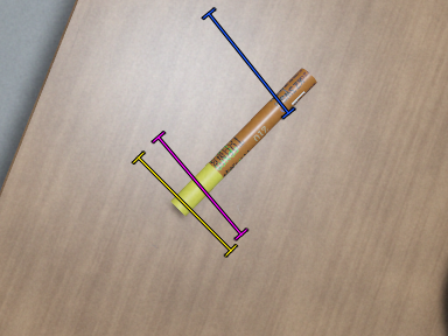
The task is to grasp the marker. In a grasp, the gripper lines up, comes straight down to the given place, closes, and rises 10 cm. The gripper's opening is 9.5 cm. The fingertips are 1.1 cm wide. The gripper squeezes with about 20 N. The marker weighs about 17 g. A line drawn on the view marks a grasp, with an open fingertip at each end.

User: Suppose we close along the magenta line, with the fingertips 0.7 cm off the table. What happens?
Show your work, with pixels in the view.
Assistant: Open fingertips: [158, 137] and [241, 234]
Way in: clear.
The fingers overlap it by 0.9 cm from their tips.
Width at the pads: 1.6 cm
Once gripped, the pads press on it head-on.
Weight: about 17 g
Center of mass: [243, 142], 4.6 cm horizontally from the middle of where it's gripped
The pads can hold that.
Answer: It's held firmly, and lifts cleanly.
